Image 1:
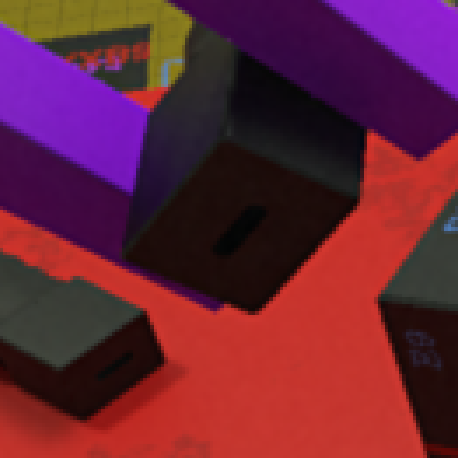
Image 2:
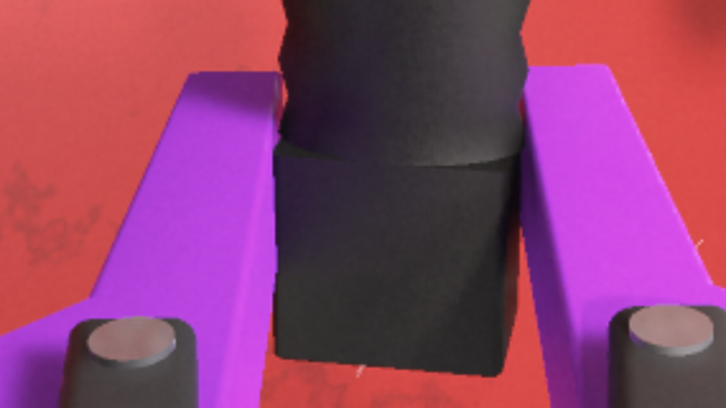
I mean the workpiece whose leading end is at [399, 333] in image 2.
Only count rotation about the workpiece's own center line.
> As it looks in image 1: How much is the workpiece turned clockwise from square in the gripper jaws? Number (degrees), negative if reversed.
-10
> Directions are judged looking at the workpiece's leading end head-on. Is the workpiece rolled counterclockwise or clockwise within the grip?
Counterclockwise
